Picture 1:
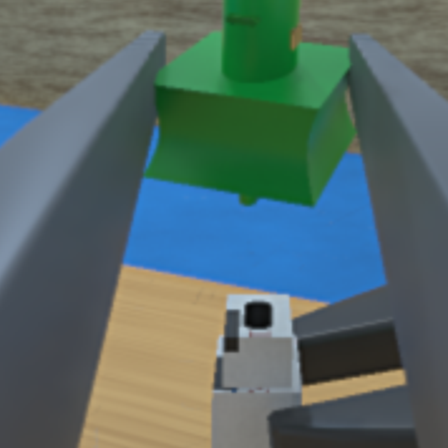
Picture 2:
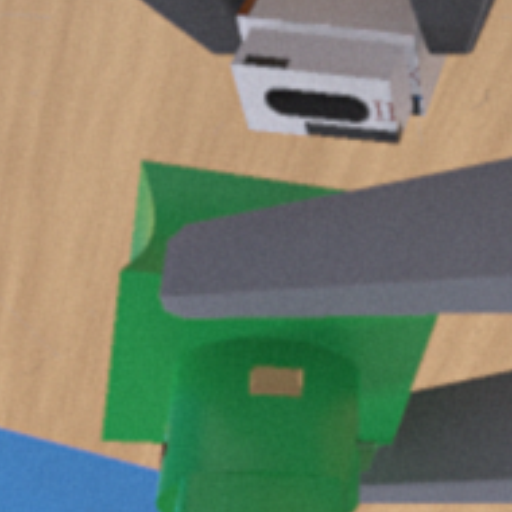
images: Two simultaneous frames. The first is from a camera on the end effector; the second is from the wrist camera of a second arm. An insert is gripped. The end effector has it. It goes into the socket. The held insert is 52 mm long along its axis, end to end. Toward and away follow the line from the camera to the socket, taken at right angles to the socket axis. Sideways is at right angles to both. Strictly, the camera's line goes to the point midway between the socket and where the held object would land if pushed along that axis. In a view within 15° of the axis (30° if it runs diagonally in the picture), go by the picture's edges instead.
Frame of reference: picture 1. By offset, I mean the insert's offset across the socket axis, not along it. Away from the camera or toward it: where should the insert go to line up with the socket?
Away from it
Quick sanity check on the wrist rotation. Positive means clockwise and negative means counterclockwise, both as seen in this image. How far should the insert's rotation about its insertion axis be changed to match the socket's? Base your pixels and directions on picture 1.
-18.2°
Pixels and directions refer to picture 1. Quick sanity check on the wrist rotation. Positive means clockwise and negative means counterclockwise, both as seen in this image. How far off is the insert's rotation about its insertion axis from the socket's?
18.2°
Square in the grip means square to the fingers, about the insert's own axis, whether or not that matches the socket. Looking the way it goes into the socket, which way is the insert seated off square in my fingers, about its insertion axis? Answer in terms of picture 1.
Clockwise
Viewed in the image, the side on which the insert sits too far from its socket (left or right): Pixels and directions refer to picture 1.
Left
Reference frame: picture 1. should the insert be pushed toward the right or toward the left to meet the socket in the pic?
toward the right
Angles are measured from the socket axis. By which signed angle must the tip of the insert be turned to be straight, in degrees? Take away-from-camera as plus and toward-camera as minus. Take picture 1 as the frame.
-14.3°
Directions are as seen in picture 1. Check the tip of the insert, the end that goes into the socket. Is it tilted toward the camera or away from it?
Away from it
